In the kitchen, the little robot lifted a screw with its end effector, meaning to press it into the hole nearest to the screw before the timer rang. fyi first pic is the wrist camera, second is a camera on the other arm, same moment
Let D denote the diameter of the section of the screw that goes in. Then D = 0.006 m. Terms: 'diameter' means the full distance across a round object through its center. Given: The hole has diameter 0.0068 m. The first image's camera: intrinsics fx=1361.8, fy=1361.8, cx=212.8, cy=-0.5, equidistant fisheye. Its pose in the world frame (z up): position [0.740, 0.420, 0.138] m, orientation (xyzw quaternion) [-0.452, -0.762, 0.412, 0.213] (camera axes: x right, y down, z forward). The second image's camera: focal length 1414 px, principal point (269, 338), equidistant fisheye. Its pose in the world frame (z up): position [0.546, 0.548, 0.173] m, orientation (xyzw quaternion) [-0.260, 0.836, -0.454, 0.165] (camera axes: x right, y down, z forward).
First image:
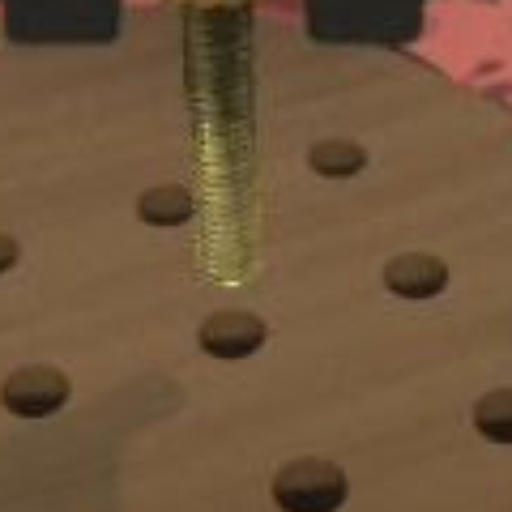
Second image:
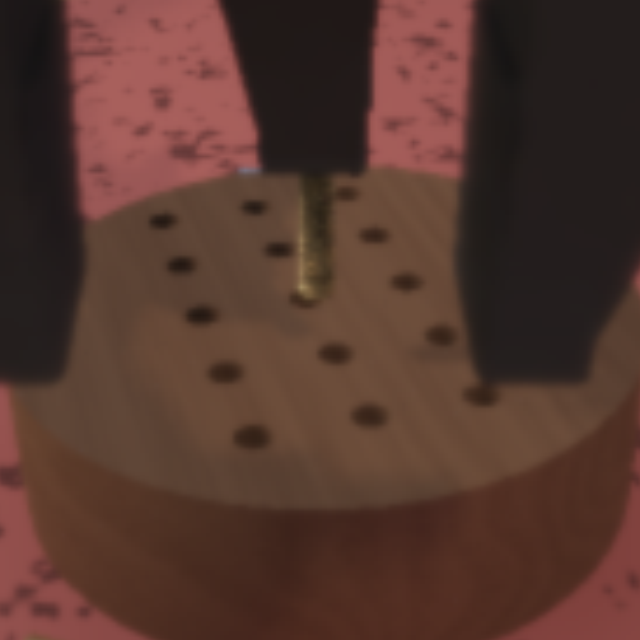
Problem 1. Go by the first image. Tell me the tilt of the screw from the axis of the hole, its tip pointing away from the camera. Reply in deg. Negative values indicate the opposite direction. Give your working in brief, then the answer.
Tip at (229, 265)
20 mm back along its center line: (221, 92)
If it were straight, that would be at (219, 93)
The difference has a component of 0.7 px away from the camera
At about 7.71 px/mm, that's 0.7 / 7.71 = 0.1 mm
Its top leans asin(0.1 / 20) = 0° that way
=> 0
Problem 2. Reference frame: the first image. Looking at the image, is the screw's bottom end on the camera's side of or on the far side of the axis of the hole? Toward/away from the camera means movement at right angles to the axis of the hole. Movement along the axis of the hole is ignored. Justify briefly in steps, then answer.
The first image: tip at (229, 265), hole at (231, 333)
The second image: tip at (318, 292), hole at (336, 353)
Let g be the gap along the axis, d the offset away from the first image's camera, and s the offset to the right in the first image
s ≈ 0.2 mm
In the first image it looks 6.2 mm out along the axis: 0.66 g + 0.75 d = 6.2
In the second image it looks -2.9 mm across the axis (right is positive): 1.0 d - 0.04 s = -2.9
Solving: g = 12.7 mm, d = -2.9 mm
=> Camera's side
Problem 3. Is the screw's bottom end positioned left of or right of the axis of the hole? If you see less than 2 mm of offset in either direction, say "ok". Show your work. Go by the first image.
Tip at (229, 265), hole at (231, 333)
Gap along the axis ≈ 12.7 mm
Pushed straight in, it lands at (235, 355)
Its miss has a component of 2.3 px right
Scale that way ≈ 10.26 px/mm
Offset = 2.3 / 10.26 = 0.2 mm
=> ok
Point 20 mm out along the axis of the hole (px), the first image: (222, 184)
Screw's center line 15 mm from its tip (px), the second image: (316, 215)
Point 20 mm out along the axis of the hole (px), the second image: (334, 254)
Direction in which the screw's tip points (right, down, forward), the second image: [0.04, 0.84, 0.54]
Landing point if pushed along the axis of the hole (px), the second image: (320, 354)
